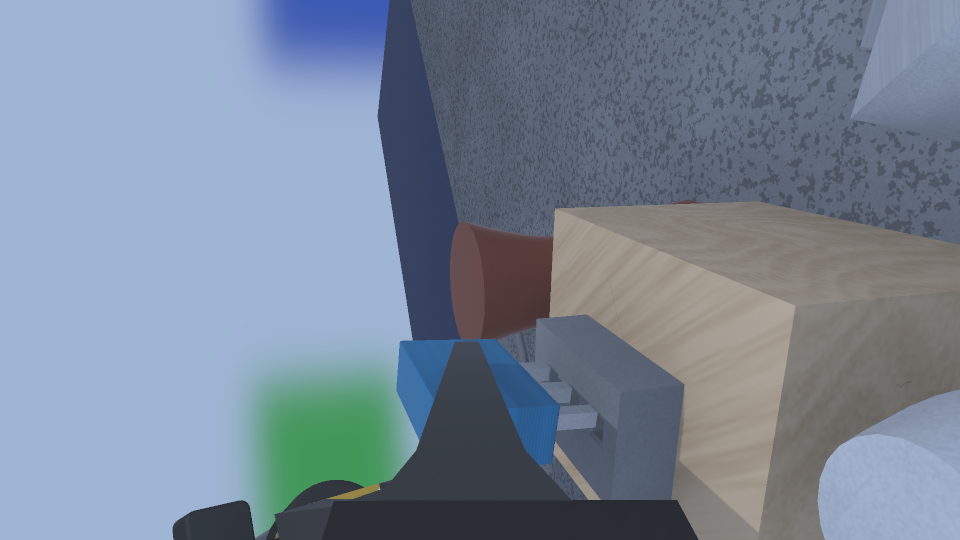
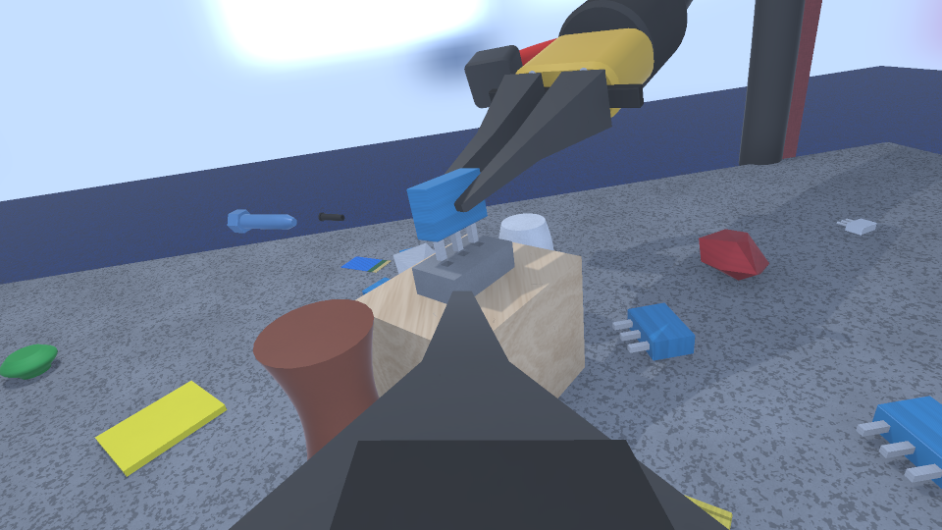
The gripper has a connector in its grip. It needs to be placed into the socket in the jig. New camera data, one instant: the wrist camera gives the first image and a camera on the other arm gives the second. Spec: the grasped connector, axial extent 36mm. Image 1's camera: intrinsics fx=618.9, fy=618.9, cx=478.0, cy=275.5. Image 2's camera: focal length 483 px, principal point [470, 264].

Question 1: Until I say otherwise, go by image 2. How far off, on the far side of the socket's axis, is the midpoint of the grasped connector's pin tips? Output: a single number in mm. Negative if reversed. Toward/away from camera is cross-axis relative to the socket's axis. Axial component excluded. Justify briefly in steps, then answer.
Image 2: leading end at [458, 250], socket at [463, 252]
Image 1: leading end at [567, 391], socket at [572, 402]
Let g be the gap along the axis, d the offset away from image 2's camera, and s the offset to the right in image 2
s ≈ -2.2 mm
In image 2 it looks 1.6 mm out along the axis: 0.91 g + 0.42 d = 1.6
In image 1 it looks 0.7 mm out along the axis: 0.92 g - 0.38 d - 0.1 s = 0.7
Solving: g = 1.1 mm, d = 1.4 mm
Answer: 1.4
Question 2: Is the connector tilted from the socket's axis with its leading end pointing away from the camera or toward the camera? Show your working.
If it were straight, the connector would be seen about 66° from end-on
It's seen about 71° from end-on
Its back end leans 71 - 66 = 5° away from the camera, so its leading end points toward the camera
Answer: Toward
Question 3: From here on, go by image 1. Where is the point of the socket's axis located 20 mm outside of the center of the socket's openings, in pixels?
[490, 412]
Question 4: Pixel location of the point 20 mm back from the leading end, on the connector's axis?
[487, 396]
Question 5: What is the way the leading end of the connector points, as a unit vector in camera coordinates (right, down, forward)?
[0.94, 0.01, 0.33]
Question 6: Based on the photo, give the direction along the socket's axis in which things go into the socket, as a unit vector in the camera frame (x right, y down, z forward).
[0.96, -0.06, 0.28]
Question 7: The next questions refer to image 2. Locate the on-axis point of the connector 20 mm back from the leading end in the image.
[450, 211]
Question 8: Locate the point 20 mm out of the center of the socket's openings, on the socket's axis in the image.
[457, 214]
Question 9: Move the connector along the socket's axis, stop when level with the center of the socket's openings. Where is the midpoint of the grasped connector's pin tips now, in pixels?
[458, 252]
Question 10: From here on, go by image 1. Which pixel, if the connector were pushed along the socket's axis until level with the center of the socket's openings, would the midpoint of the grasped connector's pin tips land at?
[571, 391]
